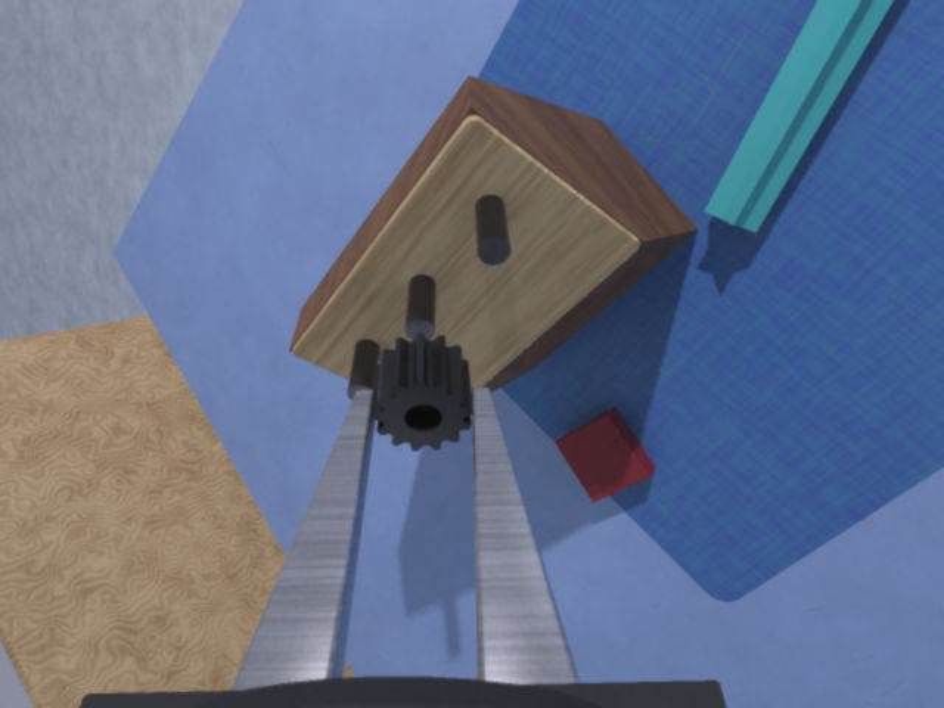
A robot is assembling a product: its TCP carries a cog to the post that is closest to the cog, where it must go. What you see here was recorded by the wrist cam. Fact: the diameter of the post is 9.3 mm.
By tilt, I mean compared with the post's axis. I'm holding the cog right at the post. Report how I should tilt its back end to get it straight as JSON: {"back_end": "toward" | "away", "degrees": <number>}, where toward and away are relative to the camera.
{"back_end": "away", "degrees": 5}
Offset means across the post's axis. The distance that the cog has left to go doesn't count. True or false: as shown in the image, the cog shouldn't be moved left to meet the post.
False
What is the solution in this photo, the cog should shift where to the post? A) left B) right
A
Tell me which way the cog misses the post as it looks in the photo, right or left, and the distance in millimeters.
Right, 1.6 millimeters
